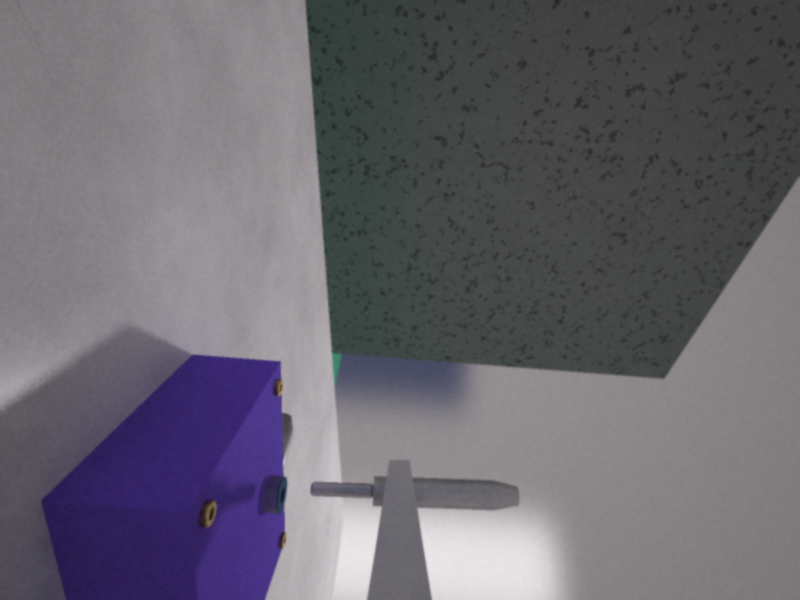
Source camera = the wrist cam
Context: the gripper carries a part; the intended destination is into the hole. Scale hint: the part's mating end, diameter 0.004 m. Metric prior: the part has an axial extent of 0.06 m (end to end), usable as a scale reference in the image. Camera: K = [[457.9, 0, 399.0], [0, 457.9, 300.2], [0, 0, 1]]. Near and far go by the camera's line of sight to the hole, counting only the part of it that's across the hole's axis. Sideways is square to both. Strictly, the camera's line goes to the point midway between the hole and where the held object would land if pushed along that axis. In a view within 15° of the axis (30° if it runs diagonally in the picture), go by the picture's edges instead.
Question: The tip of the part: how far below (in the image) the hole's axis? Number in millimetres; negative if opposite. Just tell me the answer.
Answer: -2.3
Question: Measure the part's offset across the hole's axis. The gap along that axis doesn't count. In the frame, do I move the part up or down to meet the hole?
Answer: down
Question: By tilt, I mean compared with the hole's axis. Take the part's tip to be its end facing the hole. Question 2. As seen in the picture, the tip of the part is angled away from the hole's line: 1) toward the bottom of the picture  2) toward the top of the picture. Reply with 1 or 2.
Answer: 1
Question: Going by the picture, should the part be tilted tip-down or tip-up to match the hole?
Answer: tip-up
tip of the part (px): (311, 488)
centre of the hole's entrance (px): (282, 495)
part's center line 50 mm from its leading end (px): (484, 494)
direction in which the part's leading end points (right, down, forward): [-1.00, -0.04, -0.01]
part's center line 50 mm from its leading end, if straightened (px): (484, 503)
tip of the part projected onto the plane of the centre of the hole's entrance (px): (283, 486)
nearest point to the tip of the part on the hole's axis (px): (310, 497)
